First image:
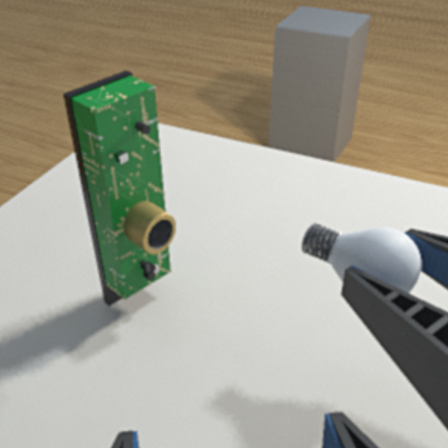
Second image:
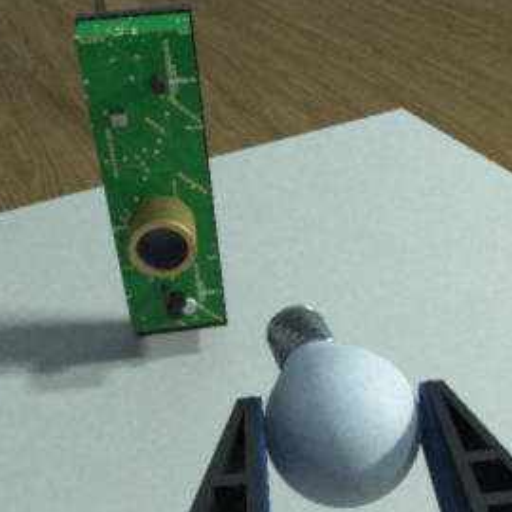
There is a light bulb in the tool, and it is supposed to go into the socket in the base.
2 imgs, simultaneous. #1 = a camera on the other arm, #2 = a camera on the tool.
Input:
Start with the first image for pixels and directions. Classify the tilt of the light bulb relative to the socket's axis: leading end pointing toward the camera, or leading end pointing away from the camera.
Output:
Toward
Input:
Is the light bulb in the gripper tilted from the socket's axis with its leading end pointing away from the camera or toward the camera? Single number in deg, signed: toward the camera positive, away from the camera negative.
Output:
6
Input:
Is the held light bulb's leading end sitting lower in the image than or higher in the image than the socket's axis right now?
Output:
Higher
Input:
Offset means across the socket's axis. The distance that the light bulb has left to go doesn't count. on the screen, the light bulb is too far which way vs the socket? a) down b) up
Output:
b
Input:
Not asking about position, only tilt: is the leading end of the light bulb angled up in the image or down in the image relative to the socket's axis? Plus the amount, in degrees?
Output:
6° down
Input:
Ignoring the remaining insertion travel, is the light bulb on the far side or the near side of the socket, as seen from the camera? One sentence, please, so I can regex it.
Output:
It is on the far side.
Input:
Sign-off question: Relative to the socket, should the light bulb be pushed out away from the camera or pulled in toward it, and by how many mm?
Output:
In toward the camera, 11.8 mm
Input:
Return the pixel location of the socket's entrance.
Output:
(160, 234)
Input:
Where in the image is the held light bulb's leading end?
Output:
(308, 237)
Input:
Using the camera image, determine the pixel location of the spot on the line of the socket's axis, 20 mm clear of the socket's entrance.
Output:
(189, 253)
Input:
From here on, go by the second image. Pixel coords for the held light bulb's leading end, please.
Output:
(293, 327)
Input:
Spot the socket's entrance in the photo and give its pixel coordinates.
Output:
(162, 250)
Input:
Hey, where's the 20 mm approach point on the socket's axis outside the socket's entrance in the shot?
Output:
(163, 288)
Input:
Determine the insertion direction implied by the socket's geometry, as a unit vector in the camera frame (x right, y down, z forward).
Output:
[-0.16, -0.53, 0.83]
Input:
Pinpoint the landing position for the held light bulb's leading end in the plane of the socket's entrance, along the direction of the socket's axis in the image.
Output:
(263, 198)
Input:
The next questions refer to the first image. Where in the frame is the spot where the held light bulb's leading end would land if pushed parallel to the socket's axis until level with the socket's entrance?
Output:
(208, 183)
